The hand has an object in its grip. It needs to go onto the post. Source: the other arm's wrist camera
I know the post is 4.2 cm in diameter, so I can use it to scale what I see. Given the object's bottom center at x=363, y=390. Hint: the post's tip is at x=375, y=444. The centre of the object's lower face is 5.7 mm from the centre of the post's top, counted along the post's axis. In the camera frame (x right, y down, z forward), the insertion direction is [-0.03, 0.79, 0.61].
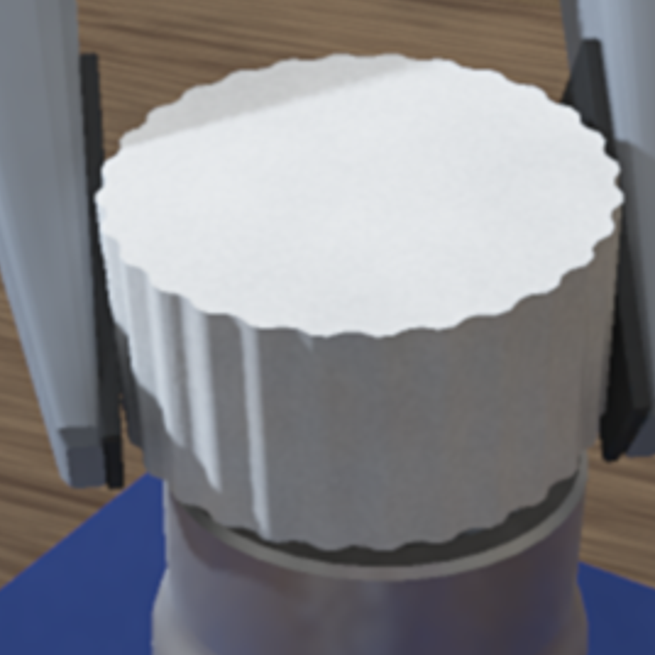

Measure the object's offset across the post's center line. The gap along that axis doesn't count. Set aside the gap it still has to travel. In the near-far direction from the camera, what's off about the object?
It's too far from the camera.

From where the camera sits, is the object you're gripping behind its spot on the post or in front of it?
Behind

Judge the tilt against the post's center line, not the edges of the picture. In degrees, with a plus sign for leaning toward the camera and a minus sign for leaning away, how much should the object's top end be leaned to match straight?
-5.3°

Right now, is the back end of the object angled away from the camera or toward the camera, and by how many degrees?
Toward the camera, 5.3 degrees

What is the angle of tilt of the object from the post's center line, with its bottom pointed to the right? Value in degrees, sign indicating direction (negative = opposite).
+2.1

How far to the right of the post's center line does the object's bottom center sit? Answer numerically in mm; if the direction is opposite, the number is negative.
-1.3

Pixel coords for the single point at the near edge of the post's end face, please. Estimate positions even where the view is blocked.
x=373, y=567

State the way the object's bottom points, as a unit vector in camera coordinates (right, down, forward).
[0.01, 0.74, 0.68]

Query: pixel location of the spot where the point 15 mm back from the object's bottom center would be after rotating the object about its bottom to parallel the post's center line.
x=367, y=252

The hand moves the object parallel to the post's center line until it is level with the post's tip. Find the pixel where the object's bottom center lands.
x=362, y=439
